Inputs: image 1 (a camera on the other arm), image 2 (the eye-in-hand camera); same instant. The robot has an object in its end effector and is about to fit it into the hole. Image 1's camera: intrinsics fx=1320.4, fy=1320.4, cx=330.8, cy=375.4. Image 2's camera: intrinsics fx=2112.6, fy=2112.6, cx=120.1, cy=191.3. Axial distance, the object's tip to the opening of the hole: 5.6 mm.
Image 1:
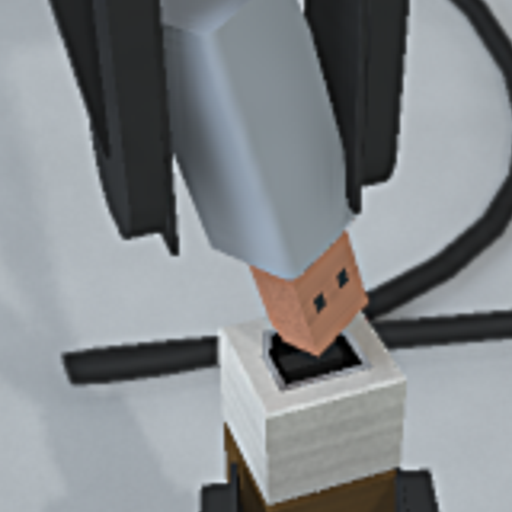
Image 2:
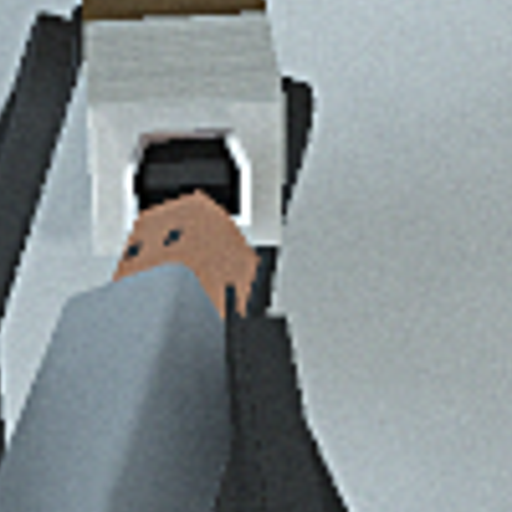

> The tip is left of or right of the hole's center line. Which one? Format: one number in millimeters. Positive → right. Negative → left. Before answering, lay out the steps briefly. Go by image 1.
Tip at (316, 318), hole at (310, 351)
Gap along the axis ≈ 5.6 mm
Pushed straight in, it lands at (315, 360)
Its miss has a component of 5.2 px right
Scale that way ≈ 9.78 px/mm
Offset = 5.2 / 9.78 = 0.5 mm
=> 0.5
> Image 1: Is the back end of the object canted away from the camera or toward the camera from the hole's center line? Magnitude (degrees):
6 degrees toward
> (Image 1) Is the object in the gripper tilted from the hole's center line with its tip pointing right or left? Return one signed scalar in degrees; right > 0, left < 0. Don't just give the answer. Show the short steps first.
Tip at (316, 318)
30 mm back along its center line: (231, 72)
If it were straight, that would be at (319, 43)
The difference has a component of 86.7 px left
At about 12.06 px/mm, that's 86.7 / 12.06 = 7.2 mm
Its back end leans asin(7.2 / 30) = 14° that way, so its tip points right
=> 14
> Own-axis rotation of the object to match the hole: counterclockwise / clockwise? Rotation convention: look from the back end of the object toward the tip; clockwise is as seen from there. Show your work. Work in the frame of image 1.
Across its tip, its midline runs from (290, 345) to (340, 292)
Matched to the hole, that would run from (279, 335) to (352, 301)
So it's rolled about 28° counterclockwise
=> Clockwise
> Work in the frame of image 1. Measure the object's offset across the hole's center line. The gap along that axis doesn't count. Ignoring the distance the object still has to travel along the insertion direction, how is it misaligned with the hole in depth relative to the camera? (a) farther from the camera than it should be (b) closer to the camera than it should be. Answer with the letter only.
b
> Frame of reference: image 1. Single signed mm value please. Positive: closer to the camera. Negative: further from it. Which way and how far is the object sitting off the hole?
1.4
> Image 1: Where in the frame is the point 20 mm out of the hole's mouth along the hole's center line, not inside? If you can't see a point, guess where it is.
(311, 189)
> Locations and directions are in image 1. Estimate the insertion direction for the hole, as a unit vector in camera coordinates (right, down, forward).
[-0.02, 0.74, 0.68]
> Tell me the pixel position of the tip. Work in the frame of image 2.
(192, 236)
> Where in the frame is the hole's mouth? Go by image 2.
(187, 179)
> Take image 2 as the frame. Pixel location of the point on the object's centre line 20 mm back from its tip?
(135, 403)
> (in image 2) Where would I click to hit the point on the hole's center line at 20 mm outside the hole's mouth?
(205, 337)
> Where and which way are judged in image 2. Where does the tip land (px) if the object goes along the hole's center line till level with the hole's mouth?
(187, 195)
